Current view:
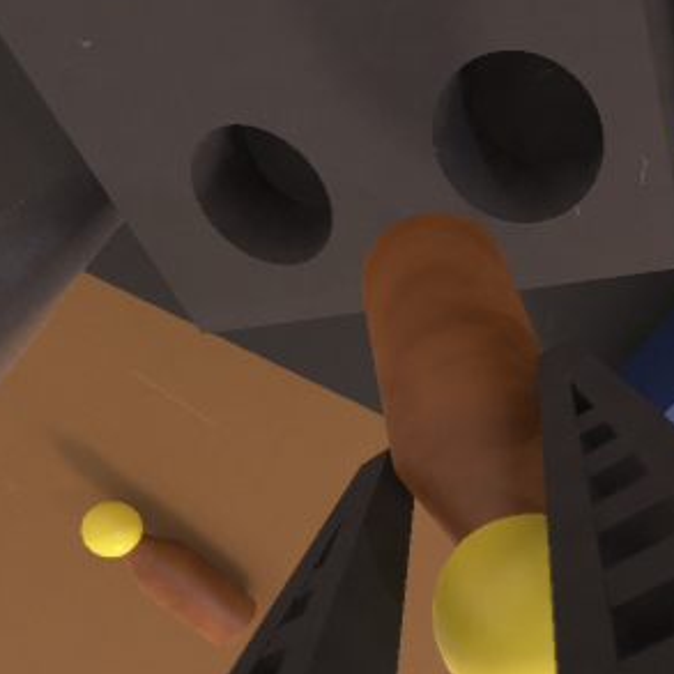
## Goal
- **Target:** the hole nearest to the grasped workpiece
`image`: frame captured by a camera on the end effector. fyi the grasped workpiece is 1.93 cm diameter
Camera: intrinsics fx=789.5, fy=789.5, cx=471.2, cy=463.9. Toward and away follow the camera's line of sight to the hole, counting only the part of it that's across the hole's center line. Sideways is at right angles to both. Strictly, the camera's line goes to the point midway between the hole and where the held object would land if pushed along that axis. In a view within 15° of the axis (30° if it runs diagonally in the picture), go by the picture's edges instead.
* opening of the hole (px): (516, 143)
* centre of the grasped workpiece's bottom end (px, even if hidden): (432, 276)
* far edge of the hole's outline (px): (480, 211)
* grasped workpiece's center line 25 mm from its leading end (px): (469, 400)
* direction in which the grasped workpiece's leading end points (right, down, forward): [-0.19, -0.72, 0.67]
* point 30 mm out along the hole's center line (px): (453, 270)
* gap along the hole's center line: 14.7 mm
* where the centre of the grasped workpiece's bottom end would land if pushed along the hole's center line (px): (462, 219)
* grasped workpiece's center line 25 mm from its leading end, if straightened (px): (367, 401)
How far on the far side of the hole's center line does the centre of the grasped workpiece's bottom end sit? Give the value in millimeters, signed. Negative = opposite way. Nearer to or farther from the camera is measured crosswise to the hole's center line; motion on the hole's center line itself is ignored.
14.3
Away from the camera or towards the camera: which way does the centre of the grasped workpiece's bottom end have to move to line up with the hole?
towards
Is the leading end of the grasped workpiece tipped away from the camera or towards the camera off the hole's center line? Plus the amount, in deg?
12.4 degrees away
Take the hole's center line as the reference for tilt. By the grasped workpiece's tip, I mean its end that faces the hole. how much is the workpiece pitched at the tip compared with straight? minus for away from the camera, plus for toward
-12.4°
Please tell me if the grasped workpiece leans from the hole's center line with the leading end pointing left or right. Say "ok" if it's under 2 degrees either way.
left
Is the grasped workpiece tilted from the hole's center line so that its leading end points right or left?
left
